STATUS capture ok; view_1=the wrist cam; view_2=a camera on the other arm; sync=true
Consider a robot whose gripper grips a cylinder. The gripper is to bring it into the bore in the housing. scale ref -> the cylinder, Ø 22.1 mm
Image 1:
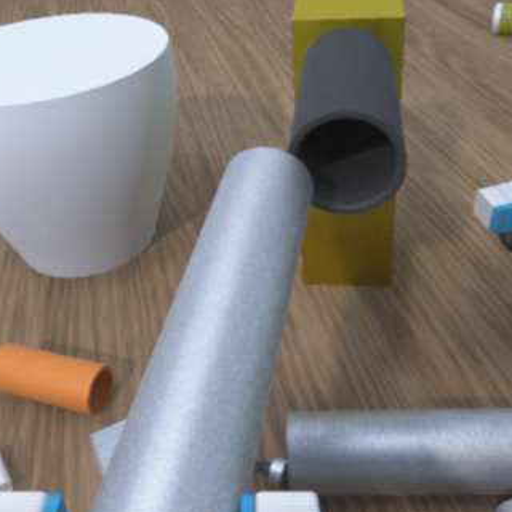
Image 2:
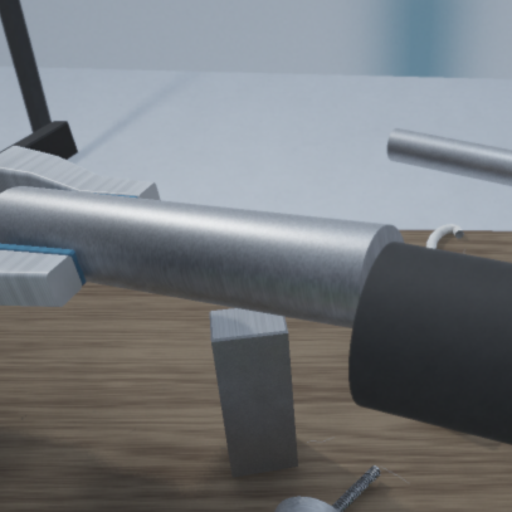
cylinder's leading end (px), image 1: [268, 184]
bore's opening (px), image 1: [345, 165]
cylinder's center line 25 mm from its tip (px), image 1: [246, 257]
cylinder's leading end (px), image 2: [384, 279]
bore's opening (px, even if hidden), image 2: [380, 324]
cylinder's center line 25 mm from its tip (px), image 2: [281, 264]
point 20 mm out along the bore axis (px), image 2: [279, 302]
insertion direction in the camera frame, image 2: [0.95, 0.21, -0.25]
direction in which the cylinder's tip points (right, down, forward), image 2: [0.91, 0.16, -0.38]
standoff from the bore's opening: 6.1 mm
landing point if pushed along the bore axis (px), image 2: [413, 284]
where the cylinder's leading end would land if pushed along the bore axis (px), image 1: [271, 171]
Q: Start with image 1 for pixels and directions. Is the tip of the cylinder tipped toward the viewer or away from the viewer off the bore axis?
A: toward
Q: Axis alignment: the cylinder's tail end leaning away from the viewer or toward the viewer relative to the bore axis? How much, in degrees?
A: 7 deg away
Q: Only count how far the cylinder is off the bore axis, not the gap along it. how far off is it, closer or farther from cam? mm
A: farther, 4.1 mm
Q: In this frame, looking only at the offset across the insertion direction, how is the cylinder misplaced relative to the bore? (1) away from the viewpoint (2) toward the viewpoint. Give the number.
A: 1
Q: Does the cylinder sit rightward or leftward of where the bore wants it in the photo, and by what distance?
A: Leftward, 18.4 mm
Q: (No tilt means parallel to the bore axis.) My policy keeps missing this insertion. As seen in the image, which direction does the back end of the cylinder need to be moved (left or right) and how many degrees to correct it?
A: Right, 4 degrees
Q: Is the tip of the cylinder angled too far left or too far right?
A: Too far right
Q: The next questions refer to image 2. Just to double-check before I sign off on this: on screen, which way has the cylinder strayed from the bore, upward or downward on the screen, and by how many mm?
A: Upward, 8.6 mm
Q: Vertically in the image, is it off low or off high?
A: High
